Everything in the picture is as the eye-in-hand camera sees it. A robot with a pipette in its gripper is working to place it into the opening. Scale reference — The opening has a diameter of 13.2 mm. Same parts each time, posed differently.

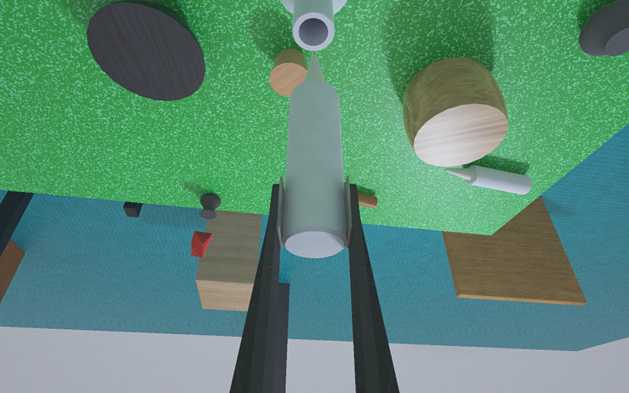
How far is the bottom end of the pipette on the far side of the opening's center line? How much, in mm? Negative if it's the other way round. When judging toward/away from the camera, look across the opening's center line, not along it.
2.4
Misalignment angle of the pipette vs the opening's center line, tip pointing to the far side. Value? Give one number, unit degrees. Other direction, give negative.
0
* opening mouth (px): x=313, y=32

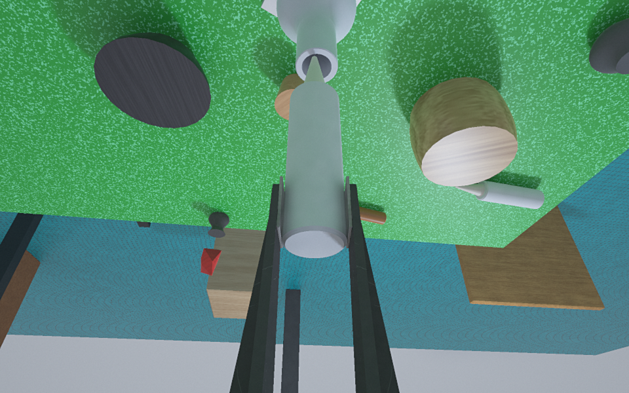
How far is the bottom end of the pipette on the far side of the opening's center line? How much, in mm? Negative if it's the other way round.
-5.0
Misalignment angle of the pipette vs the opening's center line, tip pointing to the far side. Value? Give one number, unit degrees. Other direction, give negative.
0
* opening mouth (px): x=316, y=67

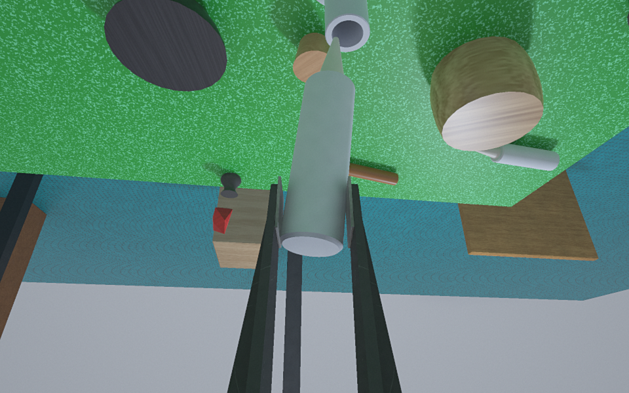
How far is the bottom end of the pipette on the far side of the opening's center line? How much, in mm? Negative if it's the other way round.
-2.5
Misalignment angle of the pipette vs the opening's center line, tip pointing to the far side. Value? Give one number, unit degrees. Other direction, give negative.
1
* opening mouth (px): x=347, y=34

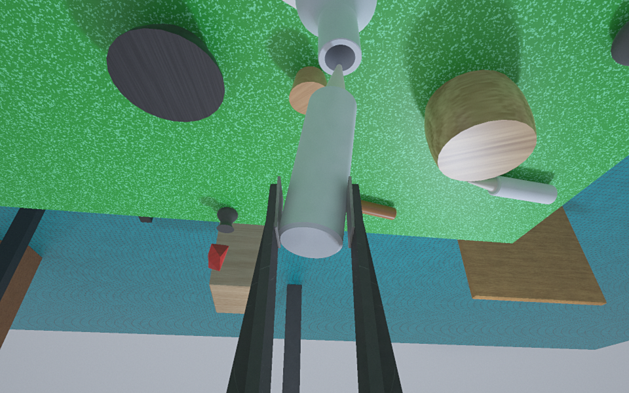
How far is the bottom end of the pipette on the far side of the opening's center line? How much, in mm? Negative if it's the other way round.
3.0
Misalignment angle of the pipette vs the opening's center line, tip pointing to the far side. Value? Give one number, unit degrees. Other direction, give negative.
4
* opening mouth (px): x=339, y=58

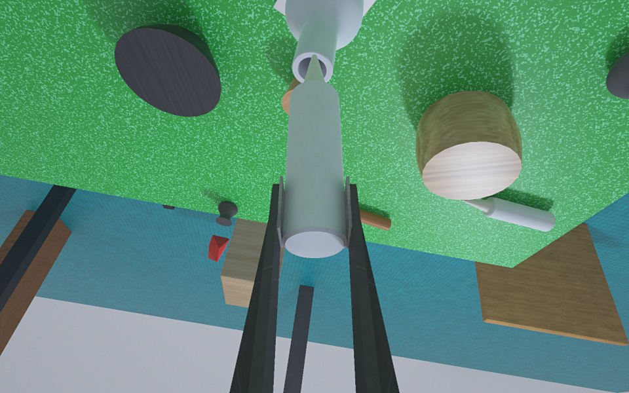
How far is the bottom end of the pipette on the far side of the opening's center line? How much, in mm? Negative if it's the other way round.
-9.4
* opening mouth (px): x=312, y=70

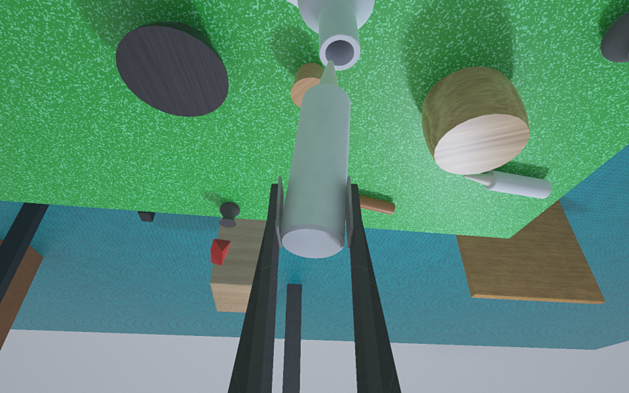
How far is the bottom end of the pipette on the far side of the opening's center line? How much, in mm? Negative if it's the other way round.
-2.9
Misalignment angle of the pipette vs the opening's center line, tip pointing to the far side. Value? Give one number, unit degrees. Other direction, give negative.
3
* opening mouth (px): x=339, y=53

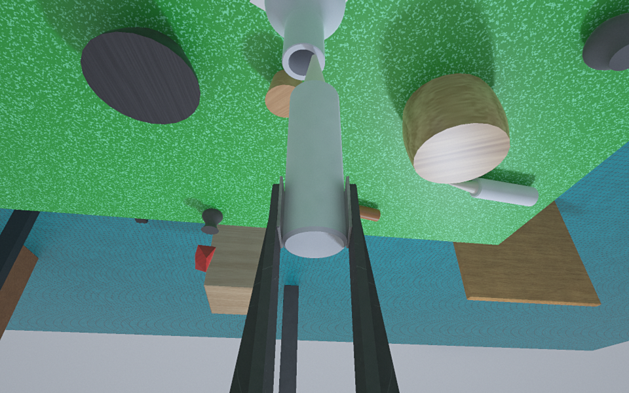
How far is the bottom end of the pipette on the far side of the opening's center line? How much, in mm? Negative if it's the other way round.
-3.4
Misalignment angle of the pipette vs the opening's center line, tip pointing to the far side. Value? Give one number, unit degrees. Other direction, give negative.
0
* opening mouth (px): x=303, y=63
